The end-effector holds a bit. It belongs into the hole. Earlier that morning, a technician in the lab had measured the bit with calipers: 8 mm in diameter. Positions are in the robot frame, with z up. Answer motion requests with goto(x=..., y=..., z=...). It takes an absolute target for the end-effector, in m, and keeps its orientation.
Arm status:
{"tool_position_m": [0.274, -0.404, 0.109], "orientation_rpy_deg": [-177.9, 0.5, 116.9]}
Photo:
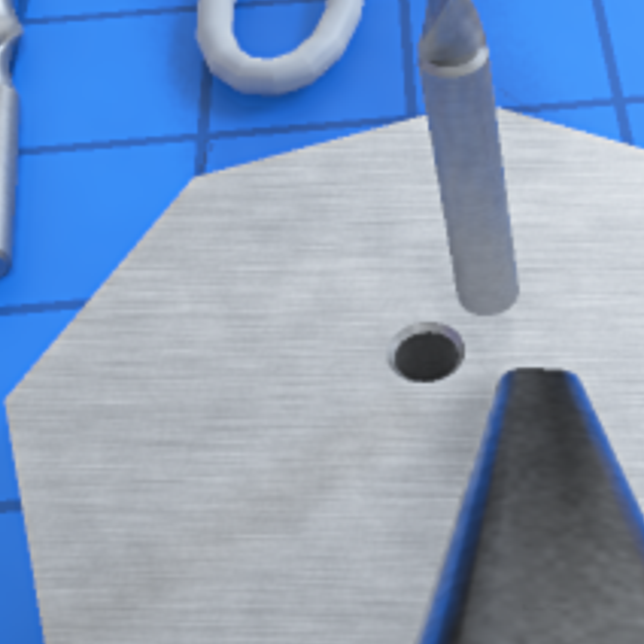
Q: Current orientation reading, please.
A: [-177.9, 0.5, 116.9]

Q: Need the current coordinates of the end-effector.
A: [0.274, -0.404, 0.109]

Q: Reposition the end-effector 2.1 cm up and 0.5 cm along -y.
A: goto(x=0.274, y=-0.409, z=0.130)
